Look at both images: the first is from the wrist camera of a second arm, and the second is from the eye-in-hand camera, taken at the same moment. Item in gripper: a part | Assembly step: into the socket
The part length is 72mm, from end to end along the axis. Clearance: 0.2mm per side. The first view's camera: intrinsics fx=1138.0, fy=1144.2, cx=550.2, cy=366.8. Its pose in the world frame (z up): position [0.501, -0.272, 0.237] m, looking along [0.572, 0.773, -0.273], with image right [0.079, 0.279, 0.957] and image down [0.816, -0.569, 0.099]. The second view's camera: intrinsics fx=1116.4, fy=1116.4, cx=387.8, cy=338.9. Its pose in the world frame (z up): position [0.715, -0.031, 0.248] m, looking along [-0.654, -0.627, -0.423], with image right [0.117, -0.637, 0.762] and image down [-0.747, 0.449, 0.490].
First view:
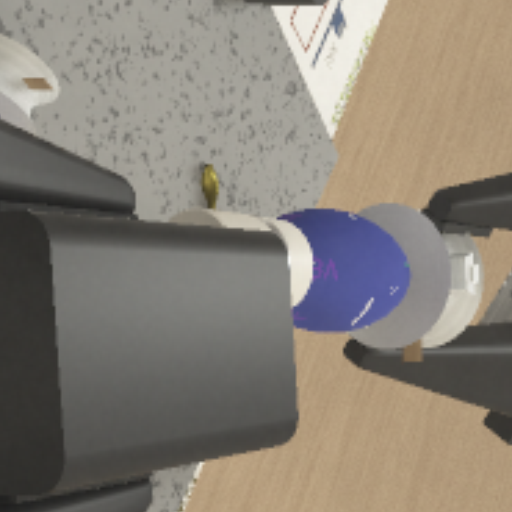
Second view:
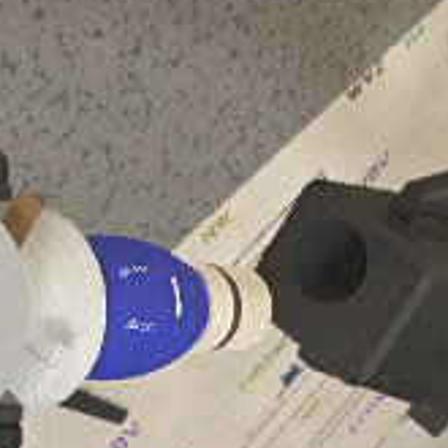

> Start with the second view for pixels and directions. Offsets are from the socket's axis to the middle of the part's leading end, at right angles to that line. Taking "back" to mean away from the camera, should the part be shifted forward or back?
forward

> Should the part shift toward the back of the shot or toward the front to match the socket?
Toward the front

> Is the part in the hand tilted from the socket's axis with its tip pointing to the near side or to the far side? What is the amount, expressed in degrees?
0.7° to the far side
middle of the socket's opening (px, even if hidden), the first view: (190, 363)
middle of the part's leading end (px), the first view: (192, 259)
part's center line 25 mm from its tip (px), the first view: (289, 267)
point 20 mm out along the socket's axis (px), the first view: (275, 356)
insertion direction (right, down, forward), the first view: [-0.38, 0.06, -0.92]
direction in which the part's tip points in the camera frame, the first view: [-0.38, 0.03, -0.93]
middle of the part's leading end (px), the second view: (236, 307)
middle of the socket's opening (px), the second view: (328, 260)
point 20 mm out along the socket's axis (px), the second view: (275, 259)
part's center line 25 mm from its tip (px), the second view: (157, 307)
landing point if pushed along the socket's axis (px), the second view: (262, 306)
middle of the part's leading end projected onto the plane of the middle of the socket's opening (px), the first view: (147, 257)

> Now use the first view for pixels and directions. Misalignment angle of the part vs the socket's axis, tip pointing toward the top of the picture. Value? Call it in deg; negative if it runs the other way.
1.7
